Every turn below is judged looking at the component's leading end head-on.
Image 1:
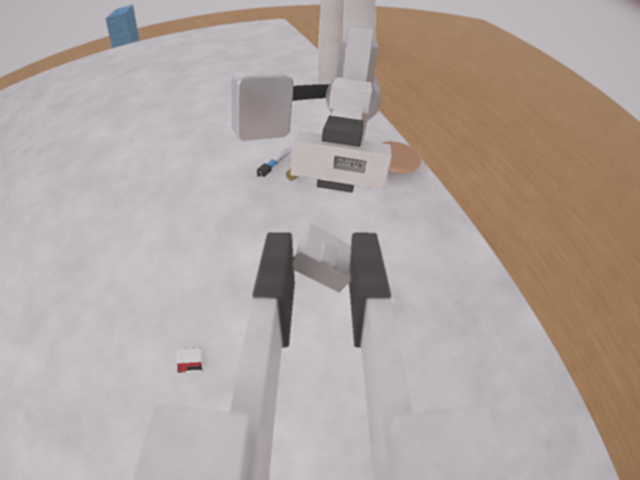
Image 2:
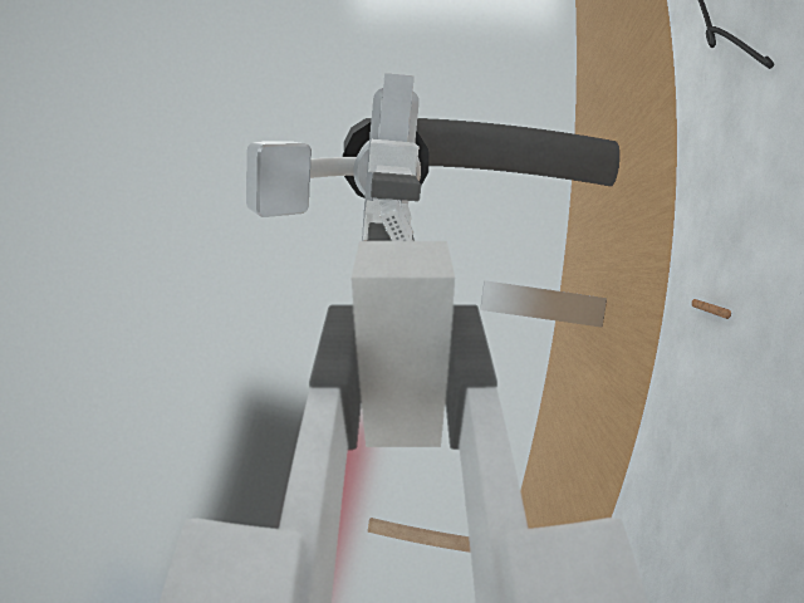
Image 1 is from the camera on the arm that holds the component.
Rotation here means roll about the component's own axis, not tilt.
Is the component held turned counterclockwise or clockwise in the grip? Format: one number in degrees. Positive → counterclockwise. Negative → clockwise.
30
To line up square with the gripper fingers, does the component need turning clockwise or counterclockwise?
clockwise
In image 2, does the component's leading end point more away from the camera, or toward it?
toward
